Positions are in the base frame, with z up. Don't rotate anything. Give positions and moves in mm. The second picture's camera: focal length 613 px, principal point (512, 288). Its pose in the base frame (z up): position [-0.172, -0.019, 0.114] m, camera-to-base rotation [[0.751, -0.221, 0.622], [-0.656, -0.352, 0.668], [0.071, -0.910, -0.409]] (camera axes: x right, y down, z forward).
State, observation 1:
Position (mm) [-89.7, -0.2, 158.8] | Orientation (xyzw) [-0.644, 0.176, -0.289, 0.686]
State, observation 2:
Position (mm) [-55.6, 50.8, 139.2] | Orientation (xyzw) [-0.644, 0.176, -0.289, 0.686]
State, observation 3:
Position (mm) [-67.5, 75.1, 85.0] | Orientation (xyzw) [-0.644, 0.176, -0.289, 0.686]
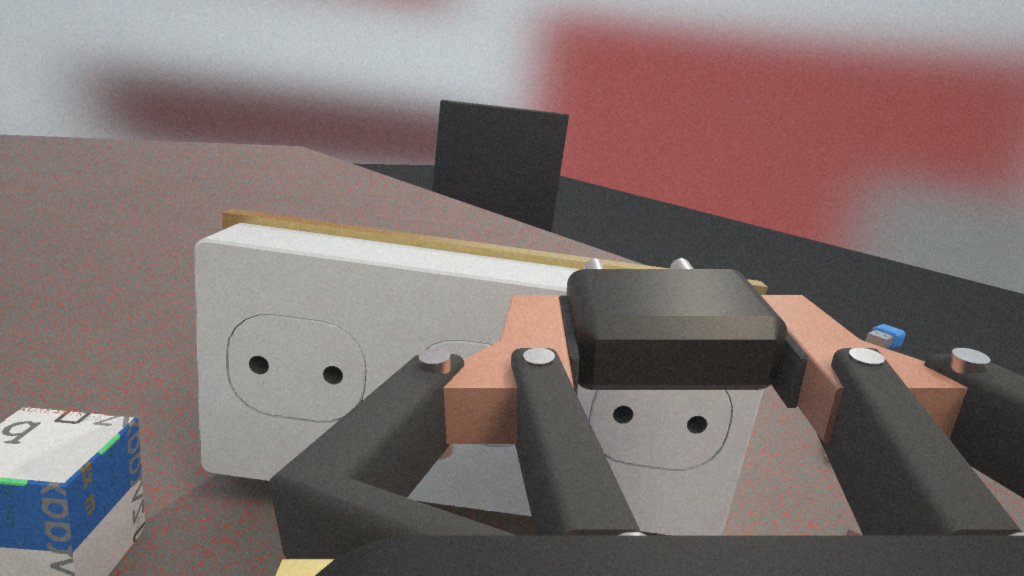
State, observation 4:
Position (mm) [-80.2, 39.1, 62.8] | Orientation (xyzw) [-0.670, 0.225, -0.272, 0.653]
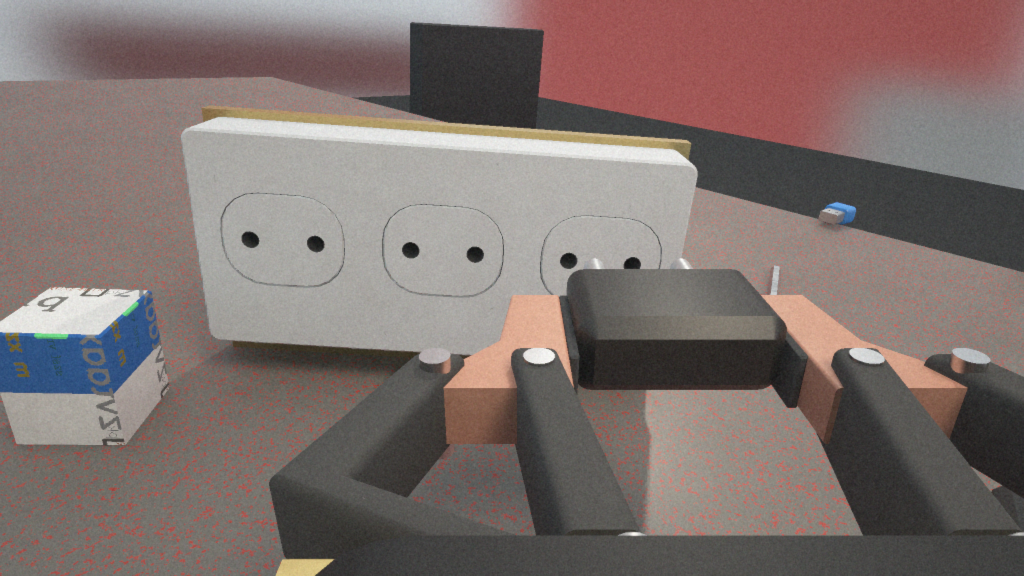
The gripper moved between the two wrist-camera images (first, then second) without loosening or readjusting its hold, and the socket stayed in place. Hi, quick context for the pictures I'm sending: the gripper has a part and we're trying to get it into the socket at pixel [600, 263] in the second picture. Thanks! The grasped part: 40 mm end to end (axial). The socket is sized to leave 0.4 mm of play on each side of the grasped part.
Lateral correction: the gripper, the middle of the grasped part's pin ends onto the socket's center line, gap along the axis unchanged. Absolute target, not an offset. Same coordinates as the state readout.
[-80.1, 39.0, 46.0]
